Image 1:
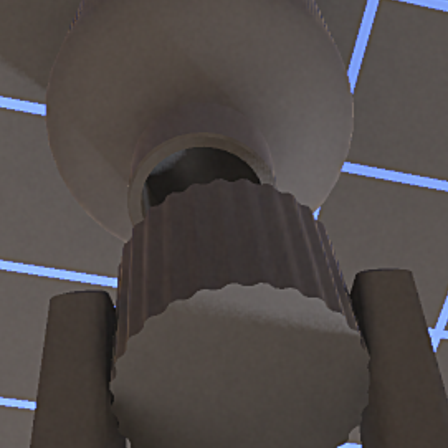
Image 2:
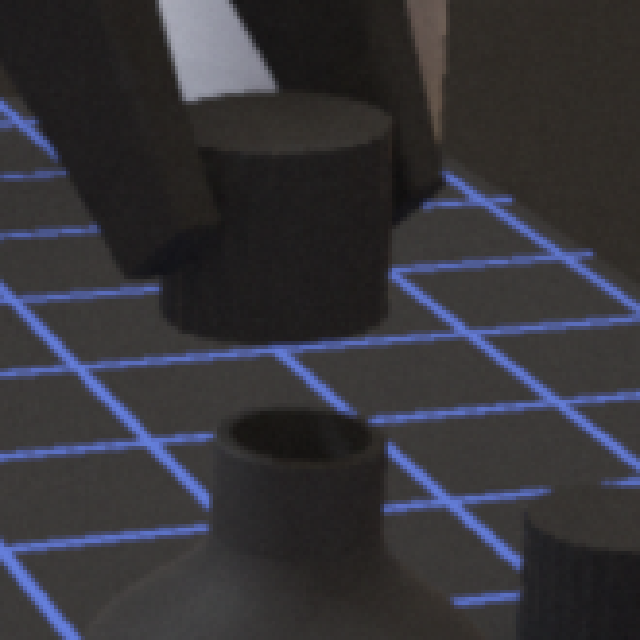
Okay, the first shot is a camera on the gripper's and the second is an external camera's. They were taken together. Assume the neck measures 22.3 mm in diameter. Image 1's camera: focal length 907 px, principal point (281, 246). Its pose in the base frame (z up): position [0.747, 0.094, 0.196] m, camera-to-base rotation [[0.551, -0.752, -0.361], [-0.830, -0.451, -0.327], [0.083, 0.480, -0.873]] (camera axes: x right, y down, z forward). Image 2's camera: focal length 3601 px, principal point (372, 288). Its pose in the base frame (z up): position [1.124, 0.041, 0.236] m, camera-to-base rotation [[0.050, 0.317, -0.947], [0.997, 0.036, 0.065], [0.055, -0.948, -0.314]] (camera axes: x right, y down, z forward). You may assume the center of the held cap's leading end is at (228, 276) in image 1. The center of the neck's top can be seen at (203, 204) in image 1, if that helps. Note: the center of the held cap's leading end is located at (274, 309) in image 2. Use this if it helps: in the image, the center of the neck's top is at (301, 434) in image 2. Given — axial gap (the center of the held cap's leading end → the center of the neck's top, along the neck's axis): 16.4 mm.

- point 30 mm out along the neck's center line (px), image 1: (205, 315)
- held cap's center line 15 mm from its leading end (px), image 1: (236, 343)
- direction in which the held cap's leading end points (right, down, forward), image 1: [-0.12, -0.50, 0.86]
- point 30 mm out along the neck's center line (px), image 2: (313, 208)
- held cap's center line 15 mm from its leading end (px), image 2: (274, 194)
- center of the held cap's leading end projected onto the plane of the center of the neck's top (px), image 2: (268, 431)
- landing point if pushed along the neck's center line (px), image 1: (224, 220)
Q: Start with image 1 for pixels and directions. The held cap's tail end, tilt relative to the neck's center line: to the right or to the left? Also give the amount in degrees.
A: right, 2°
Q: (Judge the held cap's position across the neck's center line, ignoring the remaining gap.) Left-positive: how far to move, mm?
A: 3.1 mm
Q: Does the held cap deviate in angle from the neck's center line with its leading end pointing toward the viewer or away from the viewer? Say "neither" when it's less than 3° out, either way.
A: neither
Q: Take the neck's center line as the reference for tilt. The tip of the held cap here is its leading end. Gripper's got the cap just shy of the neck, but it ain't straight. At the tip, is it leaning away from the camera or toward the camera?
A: Toward
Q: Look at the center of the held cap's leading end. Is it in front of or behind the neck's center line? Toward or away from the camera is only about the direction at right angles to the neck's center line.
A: behind
